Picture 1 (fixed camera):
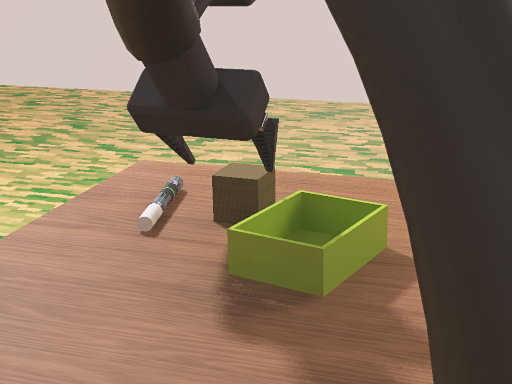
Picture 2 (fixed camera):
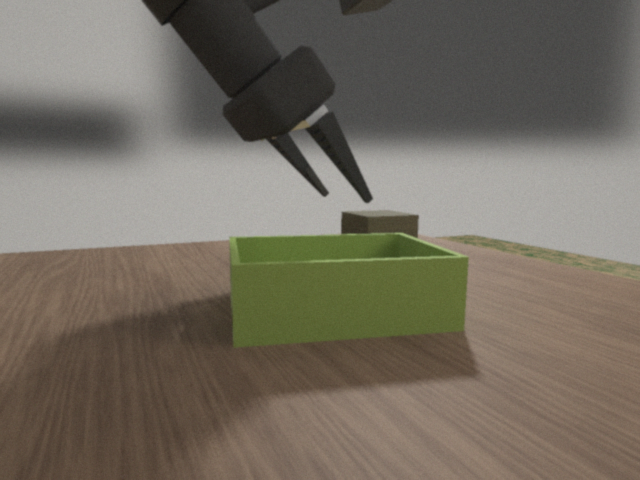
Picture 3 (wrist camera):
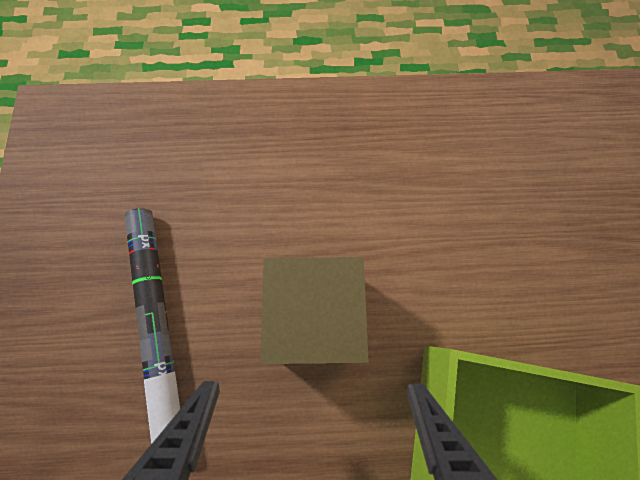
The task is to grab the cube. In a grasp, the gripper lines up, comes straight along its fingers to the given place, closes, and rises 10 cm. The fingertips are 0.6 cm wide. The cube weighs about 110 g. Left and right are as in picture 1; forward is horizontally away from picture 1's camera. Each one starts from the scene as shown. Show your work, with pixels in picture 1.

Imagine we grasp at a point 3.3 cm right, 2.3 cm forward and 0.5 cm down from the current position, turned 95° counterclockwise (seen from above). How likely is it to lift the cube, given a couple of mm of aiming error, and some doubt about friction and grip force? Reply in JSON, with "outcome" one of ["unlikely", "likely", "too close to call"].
Open fingertips: [252, 174] and [274, 154]
Their height above the table: 5.9 cm
Way in: clear.
Between the pads: nothing. They close 0.9 cm short of it.
Answer: {"outcome": "unlikely"}

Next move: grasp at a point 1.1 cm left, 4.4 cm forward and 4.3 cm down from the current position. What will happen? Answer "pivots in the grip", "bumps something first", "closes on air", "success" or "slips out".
Open fingertips: [189, 190] and [256, 198]
Their height above the table: 2.1 cm
Way in: a finger hits the cube at [246, 178].
Answer: bumps something first

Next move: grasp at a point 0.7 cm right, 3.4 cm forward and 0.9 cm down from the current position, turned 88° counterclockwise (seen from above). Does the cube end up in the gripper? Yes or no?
Open fingertips: [221, 174] and [254, 155]
Their height above the table: 5.6 cm
Way in: clear.
Between the pads: nothing. They close 0.5 cm short of it.
Answer: No

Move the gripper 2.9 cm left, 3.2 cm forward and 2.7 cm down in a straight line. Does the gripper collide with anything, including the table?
Path of the gripper's tip: [230, 165] to [204, 183]
Height above the table: 6.4 cm to 3.7 cm
After 2.7 cm, a finger hits the cube at [251, 179].
Answer: Yes

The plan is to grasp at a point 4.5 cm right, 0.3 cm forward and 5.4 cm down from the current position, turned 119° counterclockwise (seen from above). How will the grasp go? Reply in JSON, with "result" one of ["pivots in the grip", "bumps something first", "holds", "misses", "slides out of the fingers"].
Open fingertips: [272, 203] and [282, 229]
Their height above the table: 1.0 cm
Way in: a finger hits the tray at [290, 215].
Answer: {"result": "bumps something first"}
